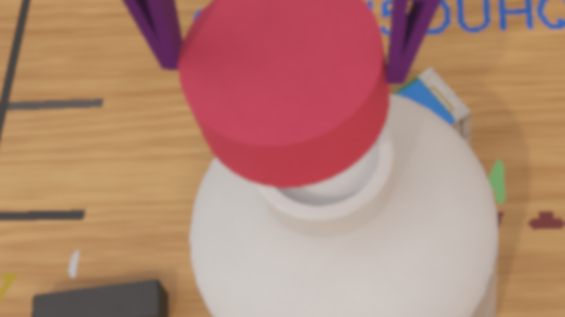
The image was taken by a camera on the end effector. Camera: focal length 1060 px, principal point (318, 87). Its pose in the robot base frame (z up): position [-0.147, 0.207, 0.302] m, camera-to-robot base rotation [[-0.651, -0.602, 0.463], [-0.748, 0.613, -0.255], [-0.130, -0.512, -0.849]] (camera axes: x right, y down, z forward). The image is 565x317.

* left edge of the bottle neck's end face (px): (255, 171)
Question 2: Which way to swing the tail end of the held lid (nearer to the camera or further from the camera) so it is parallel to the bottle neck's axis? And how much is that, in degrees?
nearer, 0.2 degrees
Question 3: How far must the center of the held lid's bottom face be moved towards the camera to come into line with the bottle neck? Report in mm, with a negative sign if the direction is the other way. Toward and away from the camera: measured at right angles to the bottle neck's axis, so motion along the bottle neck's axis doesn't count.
-7.0
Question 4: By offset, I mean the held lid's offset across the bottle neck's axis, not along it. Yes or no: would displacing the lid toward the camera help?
No
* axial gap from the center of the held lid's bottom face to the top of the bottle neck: 34.5 mm
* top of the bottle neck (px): (321, 152)
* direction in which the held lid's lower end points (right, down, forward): [0.13, 0.51, 0.85]
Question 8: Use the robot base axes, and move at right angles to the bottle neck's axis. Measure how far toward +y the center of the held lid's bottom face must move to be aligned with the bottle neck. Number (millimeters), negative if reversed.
-5.3
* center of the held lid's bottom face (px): (294, 101)
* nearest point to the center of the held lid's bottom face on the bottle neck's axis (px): (297, 67)
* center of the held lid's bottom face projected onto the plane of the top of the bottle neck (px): (318, 183)
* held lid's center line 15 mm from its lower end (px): (280, 57)
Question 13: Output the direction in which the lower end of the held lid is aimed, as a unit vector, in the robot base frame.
[0.00, 0.00, -1.00]
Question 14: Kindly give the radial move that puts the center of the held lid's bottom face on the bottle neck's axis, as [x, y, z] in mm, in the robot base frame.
[5.1, -5.3, 0.0]
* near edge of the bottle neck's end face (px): (339, 212)
